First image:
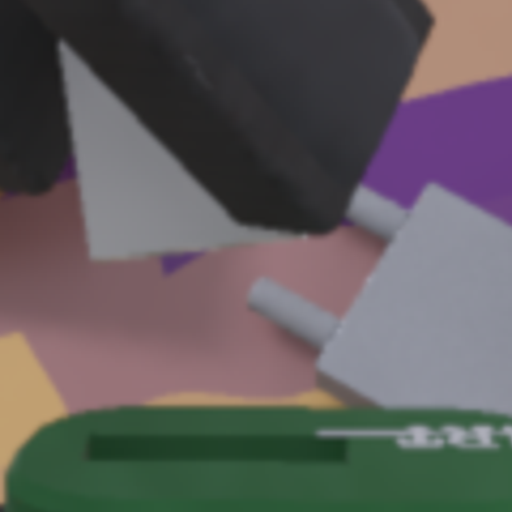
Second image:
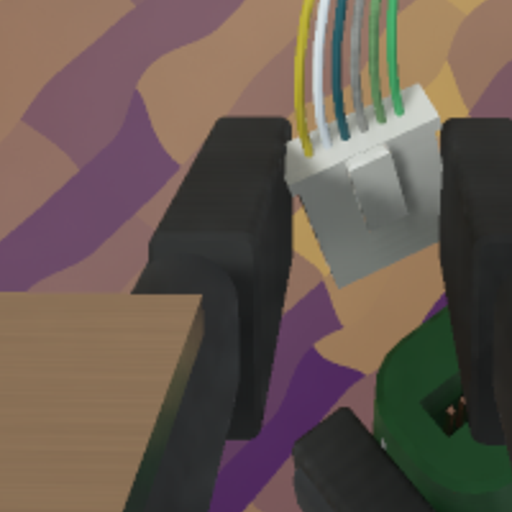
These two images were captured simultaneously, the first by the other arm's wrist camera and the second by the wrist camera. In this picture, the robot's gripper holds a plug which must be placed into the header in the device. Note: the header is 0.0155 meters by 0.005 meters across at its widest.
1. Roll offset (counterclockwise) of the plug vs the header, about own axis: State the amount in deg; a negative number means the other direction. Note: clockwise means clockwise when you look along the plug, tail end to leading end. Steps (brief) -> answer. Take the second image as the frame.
Across its leading end, its midline runs from (331, 274) to (449, 218)
Matched to the header, that would run from (340, 287) to (440, 207)
So it's rolled about 15° clockwise
Final answer: -15
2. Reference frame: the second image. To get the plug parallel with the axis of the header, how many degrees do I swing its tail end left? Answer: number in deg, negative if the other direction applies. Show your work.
Leading end at (391, 246)
20 mm back along its center line: (358, 144)
If it were straight, that would be at (397, 146)
The difference has a component of 39.4 px left
At about 9.89 px/mm, that's 39.4 / 9.89 = 4.0 mm
Its tail end leans asin(4.0 / 20) = 12° that way, so its leading end points right
Final answer: -12
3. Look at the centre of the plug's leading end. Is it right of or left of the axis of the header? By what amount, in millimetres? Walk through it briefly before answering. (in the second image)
Leading end at (391, 246), header at (485, 378)
Gap along the axis ≈ 8.8 mm
Pushed straight in, it lands at (388, 283)
Its miss has a component of 109.0 px left
Scale that way ≈ 8.67 px/mm
Offset = 109.0 / 8.67 = 12.6 mm
Final answer: 12.6 mm left
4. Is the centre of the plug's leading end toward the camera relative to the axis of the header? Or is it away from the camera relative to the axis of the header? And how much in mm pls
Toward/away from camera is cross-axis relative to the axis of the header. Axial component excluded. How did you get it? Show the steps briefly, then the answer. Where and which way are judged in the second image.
The second image: leading end at (391, 246), header at (485, 378)
The first image: leading end at (208, 248), header at (216, 447)
Let g be the gap along the axis, d the offset away from the second image's camera, and s the offset to the right in the second image
s ≈ -12.6 mm
In the second image it looks 10.9 mm out along the axis: 0.41 g + 0.91 d + 0.1 s = 10.9
In the first image it looks 13.2 mm out along the axis: 0.95 g + 0.19 d - 0.24 s = 13.2
Solving: g = 8.8 mm, d = 9.4 mm
Final answer: 9.4 mm away
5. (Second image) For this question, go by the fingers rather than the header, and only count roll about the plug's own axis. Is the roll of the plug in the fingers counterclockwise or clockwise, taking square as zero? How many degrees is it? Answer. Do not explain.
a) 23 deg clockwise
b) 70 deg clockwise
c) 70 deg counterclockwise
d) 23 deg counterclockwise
d
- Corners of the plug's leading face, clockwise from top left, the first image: (91, 263), (116, 257), (326, 232), (307, 238)
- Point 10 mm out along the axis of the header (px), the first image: (216, 282)
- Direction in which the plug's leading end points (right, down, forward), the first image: [0.13, 0.99, 0.09]
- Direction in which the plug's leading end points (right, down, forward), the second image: [0.21, 0.67, 0.71]
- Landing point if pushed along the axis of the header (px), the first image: (209, 375)
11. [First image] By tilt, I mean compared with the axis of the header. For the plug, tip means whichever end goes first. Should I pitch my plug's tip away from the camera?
Yes.
